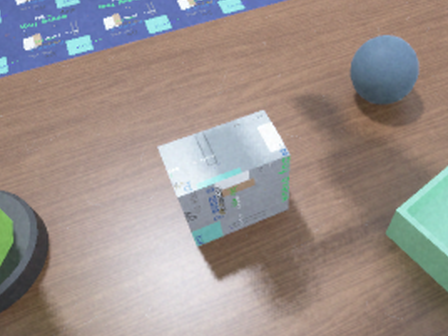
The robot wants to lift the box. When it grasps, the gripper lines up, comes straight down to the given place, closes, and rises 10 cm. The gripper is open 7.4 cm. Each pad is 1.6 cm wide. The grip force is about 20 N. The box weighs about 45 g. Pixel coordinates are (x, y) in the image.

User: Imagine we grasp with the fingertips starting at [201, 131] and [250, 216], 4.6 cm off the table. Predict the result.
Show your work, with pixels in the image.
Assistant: Way in: clear.
The fingers overlap it by 2.1 cm from their tips.
Width at the pads: 3.9 cm
Once gripped, the pads press on it head-on.
Weight: about 45 g
Center of mass: [229, 180], 0.2 cm horizontally from the middle of where it's gripped
The pads can hold that.
Answer: It's held firmly, and lifts cleanly.
